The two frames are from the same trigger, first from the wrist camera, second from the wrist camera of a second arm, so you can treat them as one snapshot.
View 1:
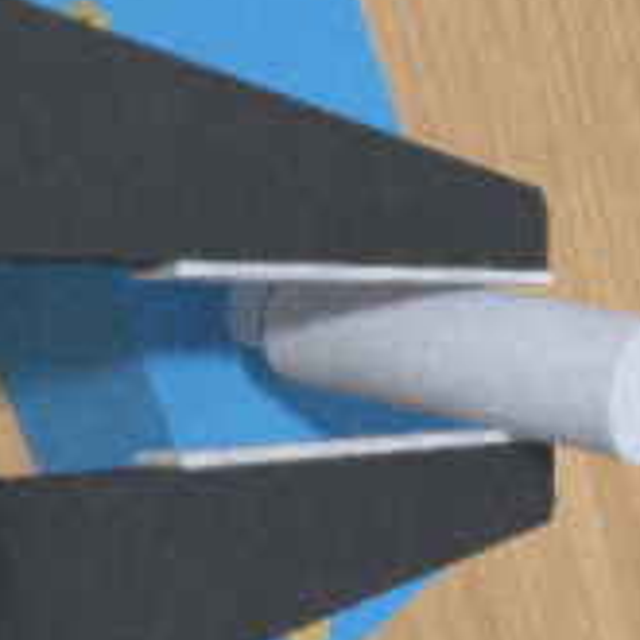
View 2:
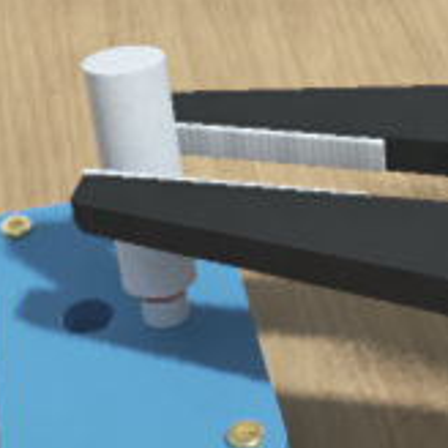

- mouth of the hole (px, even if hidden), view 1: (344, 298)
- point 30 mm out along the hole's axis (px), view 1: (603, 284)

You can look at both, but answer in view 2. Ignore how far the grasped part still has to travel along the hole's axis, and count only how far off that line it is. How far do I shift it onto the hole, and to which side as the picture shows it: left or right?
11.5 mm to the left

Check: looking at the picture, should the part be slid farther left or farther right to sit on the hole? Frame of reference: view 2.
Farther left
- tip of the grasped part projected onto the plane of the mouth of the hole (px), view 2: (167, 320)
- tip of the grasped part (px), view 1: (252, 306)
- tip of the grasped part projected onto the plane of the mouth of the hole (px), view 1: (245, 306)
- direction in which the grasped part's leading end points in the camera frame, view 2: [0.05, 0.87, 0.49]
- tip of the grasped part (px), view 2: (166, 315)
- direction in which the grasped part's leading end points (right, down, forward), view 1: [-0.82, -0.15, 0.55]

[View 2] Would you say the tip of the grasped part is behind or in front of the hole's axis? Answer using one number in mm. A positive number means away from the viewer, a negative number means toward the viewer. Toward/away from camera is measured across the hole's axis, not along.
-4.6

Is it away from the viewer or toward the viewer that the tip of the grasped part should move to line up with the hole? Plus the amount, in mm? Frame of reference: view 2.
4.6 mm away
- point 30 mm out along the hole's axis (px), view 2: (51, 155)
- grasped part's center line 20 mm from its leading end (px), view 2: (146, 197)

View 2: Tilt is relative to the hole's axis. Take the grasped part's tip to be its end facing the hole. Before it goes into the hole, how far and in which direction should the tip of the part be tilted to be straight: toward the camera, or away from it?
12.0° away from the camera
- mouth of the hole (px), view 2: (87, 315)
